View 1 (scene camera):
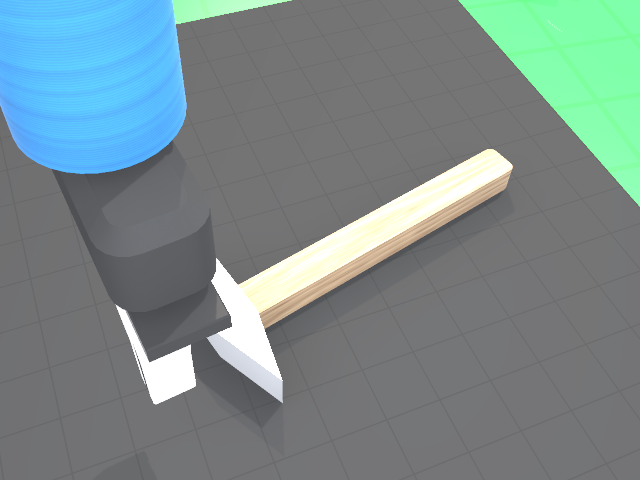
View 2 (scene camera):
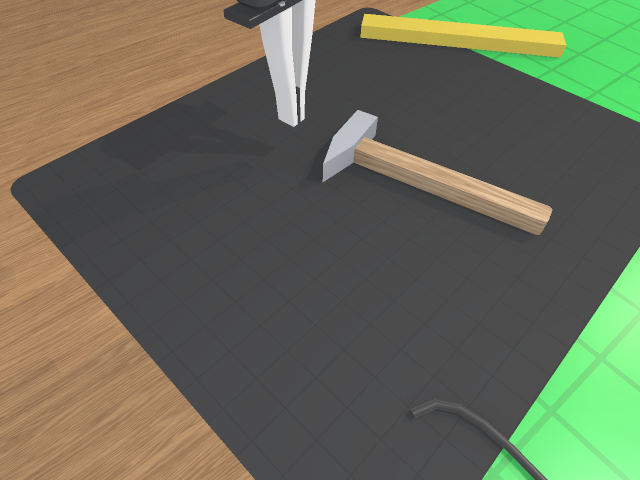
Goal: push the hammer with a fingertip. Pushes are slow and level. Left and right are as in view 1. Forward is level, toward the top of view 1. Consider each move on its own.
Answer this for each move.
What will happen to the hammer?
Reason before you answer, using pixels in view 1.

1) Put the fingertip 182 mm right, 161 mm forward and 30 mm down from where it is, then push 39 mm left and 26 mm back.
Center of mass: [244, 303]
Path: [536, 154] to [473, 187]
Looking along the push, its line passes 1 mm left of the center of mass.
That leaves almost no lever to turn it.
Answer: It slides along with almost no turn.

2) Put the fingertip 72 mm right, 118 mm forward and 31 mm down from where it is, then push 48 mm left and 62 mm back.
Center of mass: [244, 303]
Path: [342, 208] to [243, 304]
Looking along the push, its line passes 1 mm right of the center of mass.
The fingertip meets that side 74° from head-on, so it slides along it, and the force ends up left of the center of mass.
That turns it clockwise.
Answer: It slides, and turns clockwise by about 15° (seen from above).

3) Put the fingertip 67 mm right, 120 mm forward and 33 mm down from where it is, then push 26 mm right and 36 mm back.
Center of mass: [244, 303]
Path: [333, 207] to [386, 263]
Looking along the push, its line passes 72 mm left of the center of mass.
Pushing on the left turns it clockwise.
Answer: It slides, and turns clockwise by about 25° (seen from above).

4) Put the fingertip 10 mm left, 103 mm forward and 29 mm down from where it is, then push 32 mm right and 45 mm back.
Center of mass: [244, 303]
Path: [182, 225] to [240, 299]
The line of the push goes through the center of mass.
That leaves almost no lever to turn it.
Answer: It slides along with almost no turn.
